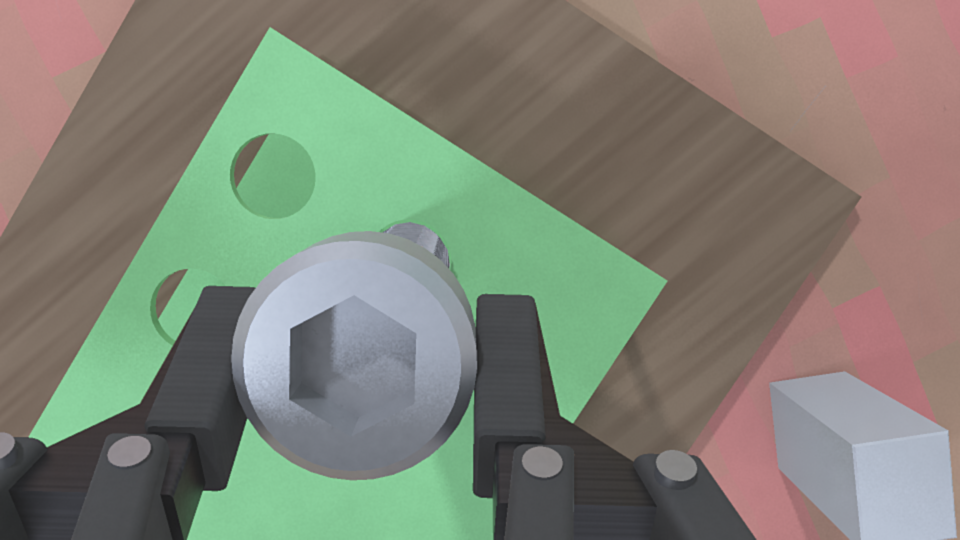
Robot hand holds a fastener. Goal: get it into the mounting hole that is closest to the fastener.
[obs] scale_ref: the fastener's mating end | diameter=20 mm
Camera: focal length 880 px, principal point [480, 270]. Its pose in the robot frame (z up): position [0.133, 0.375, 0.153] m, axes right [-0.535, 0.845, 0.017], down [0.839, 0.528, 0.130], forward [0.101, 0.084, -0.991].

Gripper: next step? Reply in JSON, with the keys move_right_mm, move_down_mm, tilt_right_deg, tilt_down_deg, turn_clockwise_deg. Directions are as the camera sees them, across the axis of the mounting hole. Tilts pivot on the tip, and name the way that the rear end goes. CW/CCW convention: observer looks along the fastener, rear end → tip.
{"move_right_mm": -0.1, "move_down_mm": 0.0, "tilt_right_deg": 0, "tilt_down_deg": 0, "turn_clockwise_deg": 0}
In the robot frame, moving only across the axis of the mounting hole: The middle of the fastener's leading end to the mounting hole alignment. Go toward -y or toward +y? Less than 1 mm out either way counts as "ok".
ok
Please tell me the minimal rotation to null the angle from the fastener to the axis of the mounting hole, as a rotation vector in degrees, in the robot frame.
[0, 0, 0]
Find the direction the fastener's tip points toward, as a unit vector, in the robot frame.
[0.00, 0.00, -1.00]
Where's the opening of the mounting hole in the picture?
[409, 261]
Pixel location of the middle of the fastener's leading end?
[409, 261]
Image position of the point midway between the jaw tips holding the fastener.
[370, 321]
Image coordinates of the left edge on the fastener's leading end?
[372, 262]
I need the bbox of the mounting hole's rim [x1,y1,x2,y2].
[367, 219, 451, 302]
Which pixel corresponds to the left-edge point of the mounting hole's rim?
[367, 261]
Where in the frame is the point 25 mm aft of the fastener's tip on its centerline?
[401, 275]
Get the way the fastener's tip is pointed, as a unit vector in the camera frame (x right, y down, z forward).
[-0.01, -0.13, 0.99]
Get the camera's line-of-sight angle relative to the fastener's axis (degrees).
8
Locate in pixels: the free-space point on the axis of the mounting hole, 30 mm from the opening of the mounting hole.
[400, 278]
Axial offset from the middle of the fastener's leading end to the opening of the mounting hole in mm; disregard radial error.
Can't tell exactly from nearly end-on: roughly 0 to 15 mm. A side view would settle it.
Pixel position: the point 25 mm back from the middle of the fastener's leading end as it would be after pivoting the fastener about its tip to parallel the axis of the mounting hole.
[402, 275]
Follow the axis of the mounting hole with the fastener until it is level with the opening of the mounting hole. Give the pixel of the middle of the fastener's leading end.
[409, 261]
